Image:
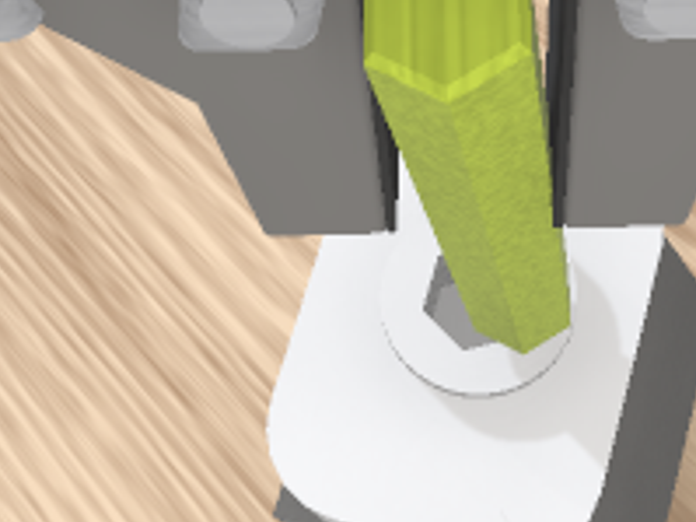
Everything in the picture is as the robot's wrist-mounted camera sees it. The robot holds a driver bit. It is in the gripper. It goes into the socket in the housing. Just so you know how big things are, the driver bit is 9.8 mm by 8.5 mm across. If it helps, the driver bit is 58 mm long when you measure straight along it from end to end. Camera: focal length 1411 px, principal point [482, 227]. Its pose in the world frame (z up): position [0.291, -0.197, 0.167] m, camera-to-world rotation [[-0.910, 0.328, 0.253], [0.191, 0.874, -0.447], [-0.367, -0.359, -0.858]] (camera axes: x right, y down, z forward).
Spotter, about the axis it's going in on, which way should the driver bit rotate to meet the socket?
Clockwise
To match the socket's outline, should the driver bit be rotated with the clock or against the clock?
with
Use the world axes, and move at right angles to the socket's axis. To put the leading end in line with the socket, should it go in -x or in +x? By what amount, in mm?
3.3 mm +x
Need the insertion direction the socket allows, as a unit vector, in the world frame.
[0.34, -0.18, -0.92]
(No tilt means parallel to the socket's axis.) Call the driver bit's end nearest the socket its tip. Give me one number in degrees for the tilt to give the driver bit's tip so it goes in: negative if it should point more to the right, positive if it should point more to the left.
+5°
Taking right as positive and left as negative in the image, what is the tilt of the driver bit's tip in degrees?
5°
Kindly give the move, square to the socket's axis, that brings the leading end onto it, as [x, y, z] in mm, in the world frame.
[3.3, -1.7, 1.5]
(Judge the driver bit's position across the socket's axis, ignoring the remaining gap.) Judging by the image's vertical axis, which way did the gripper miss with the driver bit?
Down
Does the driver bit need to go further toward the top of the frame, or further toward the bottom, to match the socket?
Further toward the top
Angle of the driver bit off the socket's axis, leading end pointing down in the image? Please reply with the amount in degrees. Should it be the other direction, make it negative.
1
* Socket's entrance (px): [478, 295]
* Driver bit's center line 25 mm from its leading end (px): [499, 214]
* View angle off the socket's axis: 14 deg
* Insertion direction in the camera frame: [0.00, 0.28, 0.96]
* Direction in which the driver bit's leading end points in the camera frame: [0.09, 0.30, 0.95]
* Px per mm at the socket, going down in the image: 10.8
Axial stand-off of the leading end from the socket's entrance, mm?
Can't tell exactly from nearly end-on: about 0 to 4 mm. A side view would settle it.
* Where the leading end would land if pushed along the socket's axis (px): [521, 306]
